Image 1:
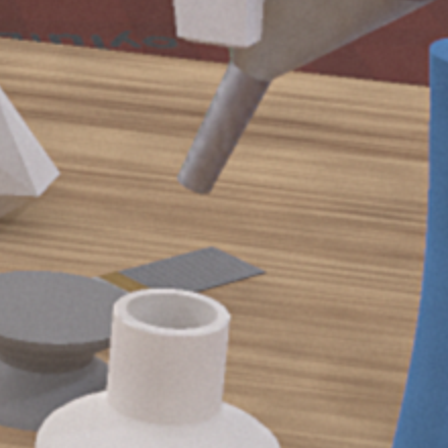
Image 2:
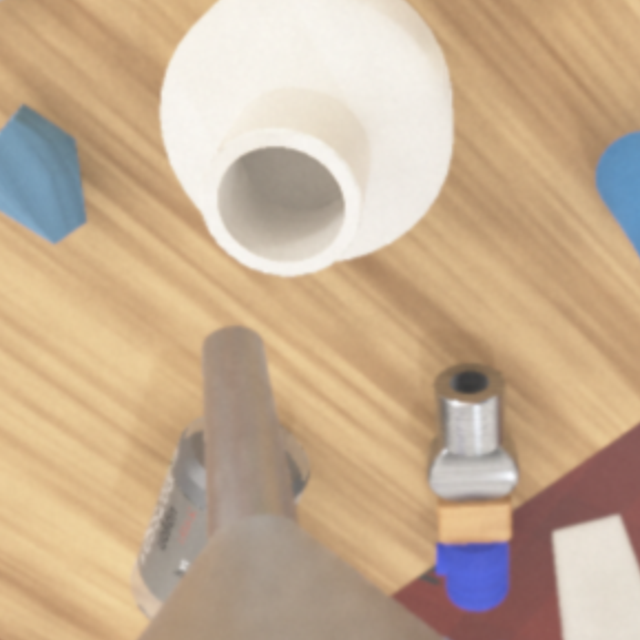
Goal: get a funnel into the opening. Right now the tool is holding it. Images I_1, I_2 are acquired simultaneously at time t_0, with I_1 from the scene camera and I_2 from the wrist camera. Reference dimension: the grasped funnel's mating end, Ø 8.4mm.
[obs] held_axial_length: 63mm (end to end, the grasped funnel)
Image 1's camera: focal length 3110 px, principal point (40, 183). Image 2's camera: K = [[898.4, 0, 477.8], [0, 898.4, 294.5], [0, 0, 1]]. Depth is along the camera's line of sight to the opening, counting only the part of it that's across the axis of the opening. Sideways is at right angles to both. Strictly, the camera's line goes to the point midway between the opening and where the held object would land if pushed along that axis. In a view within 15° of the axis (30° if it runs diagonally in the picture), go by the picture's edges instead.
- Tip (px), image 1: (193, 184)
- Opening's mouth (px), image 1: (171, 310)
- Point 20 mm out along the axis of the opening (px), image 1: (180, 210)
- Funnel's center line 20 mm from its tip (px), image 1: (240, 91)
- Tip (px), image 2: (232, 346)
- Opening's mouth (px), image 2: (281, 206)
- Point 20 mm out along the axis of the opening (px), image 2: (254, 278)
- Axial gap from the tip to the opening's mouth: 27.1 mm
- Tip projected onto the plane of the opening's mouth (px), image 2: (272, 238)
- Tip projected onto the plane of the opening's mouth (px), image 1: (181, 321)
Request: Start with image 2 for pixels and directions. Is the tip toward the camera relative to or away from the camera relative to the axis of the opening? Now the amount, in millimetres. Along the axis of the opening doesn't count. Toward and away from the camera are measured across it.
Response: 5.1 mm away
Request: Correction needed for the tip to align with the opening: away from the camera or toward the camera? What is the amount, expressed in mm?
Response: 5.1 mm toward
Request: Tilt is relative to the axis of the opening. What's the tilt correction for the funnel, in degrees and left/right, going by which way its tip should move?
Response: 19° right
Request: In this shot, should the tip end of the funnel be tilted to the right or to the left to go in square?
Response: It should be tilted to the right.
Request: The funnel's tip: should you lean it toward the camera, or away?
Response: away
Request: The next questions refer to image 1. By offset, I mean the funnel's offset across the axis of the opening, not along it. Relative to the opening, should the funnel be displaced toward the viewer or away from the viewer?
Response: Away from the viewer
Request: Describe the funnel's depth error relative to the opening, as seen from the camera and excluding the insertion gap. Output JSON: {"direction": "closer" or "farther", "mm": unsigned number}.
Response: {"direction": "closer", "mm": 4.7}
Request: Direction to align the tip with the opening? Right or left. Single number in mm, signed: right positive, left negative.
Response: -1.9
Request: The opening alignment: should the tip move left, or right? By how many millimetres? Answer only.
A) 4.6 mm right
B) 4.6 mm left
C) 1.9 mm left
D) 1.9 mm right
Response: C
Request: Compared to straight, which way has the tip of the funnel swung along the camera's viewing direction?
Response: Away from the camera
